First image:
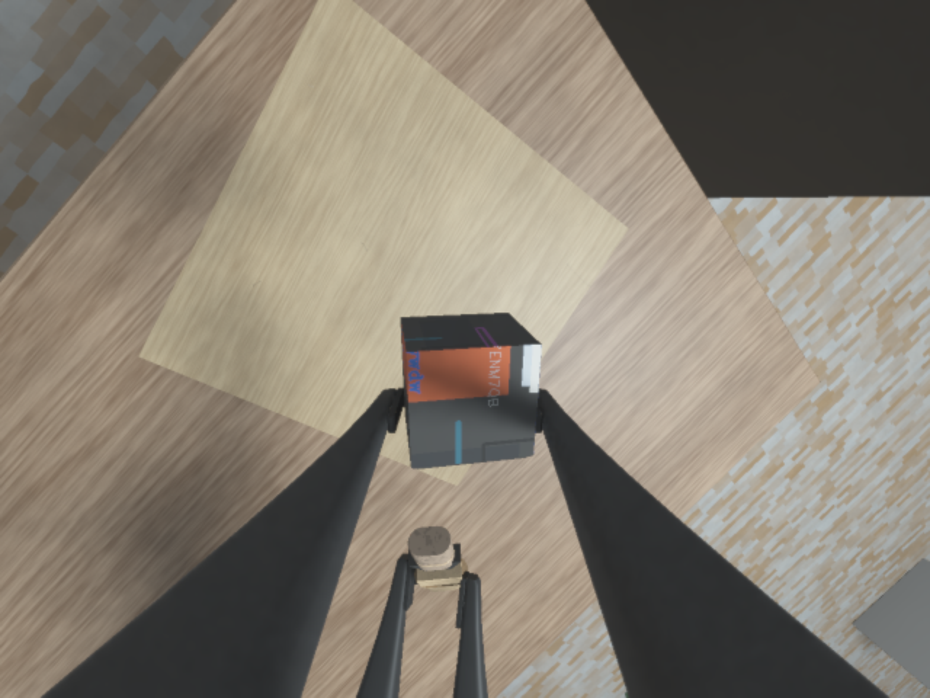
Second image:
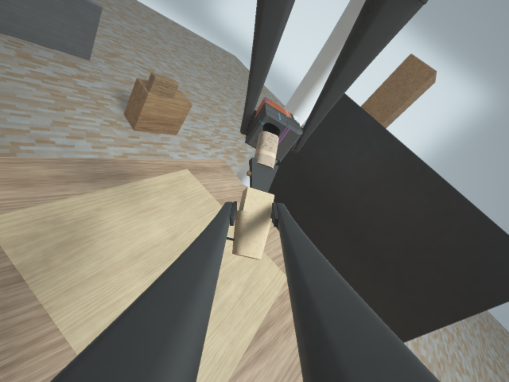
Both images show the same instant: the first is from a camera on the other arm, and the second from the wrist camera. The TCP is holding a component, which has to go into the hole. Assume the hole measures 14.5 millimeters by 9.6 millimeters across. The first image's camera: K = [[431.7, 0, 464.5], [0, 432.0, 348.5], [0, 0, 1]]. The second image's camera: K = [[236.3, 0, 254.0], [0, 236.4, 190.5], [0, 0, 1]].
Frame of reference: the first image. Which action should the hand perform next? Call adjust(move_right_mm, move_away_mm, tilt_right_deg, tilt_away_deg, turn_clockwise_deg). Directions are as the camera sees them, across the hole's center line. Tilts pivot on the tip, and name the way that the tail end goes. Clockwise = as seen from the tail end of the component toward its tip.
adjust(6.1, 6.6, -4, -33, 6)
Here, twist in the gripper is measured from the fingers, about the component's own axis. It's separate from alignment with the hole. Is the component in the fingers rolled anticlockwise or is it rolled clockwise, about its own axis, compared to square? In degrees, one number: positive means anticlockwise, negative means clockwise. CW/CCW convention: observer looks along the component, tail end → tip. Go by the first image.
-21
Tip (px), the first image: (429, 541)
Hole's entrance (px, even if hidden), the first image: (447, 448)
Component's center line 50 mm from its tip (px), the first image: (440, 569)
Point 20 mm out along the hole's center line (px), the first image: (448, 502)
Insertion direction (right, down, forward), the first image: [0.01, -0.94, -0.35]
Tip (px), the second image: (268, 136)
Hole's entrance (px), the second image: (270, 130)
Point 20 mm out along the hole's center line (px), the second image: (272, 141)
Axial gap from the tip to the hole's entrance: 29.1 mm
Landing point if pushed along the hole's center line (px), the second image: (267, 119)
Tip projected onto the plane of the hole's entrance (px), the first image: (427, 462)
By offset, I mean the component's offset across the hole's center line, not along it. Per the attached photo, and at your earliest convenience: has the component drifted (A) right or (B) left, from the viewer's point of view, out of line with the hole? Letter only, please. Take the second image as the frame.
B
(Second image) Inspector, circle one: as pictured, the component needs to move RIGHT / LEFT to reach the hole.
Right
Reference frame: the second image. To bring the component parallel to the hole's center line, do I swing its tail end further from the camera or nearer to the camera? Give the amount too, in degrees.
Nearer, 31°
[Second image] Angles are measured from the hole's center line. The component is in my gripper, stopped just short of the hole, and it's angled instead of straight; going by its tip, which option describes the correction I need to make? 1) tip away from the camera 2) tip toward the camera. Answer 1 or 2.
1
